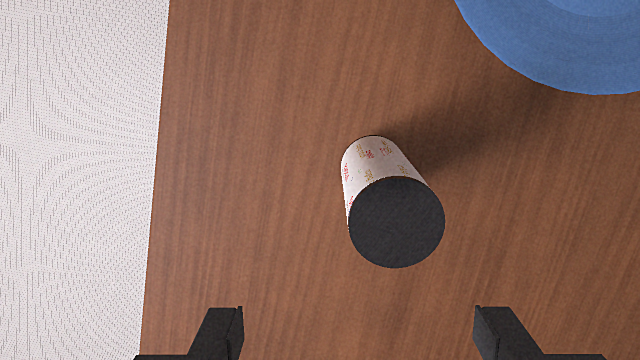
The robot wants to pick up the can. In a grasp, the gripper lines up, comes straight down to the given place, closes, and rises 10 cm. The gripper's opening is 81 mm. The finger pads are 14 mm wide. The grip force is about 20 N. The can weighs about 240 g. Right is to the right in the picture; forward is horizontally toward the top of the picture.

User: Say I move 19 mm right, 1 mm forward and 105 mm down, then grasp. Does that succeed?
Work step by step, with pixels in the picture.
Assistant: Open fingertips: (309, 215) and (448, 214)
Their height above the table: 117 mm
Way in: clear.
The fingers overlap it by 17 mm from their tips.
Width at the pads: 53 mm
Once gripped, the pads press on it head-on.
Weight: about 240 g
Center of mass: (381, 188), 1 mm horizontally from the middle of where it's gripped
The pads can hold that.
Answer: Yes.
